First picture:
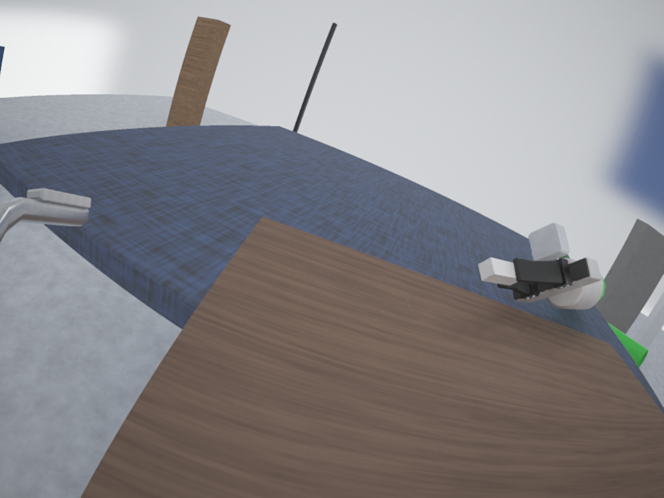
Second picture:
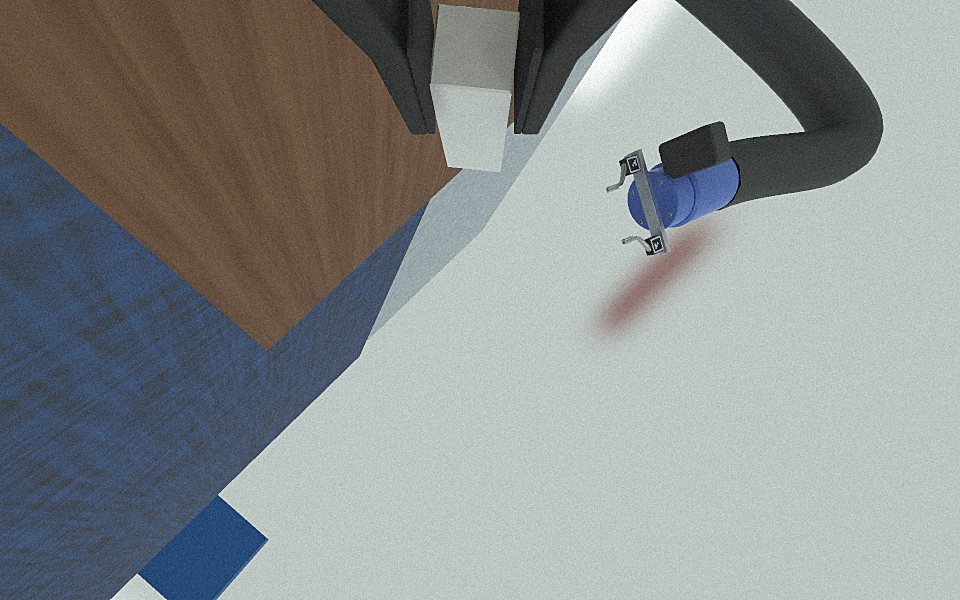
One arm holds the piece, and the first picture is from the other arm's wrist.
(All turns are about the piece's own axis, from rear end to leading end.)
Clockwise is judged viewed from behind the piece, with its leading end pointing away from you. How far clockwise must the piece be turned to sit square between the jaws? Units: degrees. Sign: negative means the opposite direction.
-6
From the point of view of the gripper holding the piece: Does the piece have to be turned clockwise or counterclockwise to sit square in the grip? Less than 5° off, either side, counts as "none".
counterclockwise
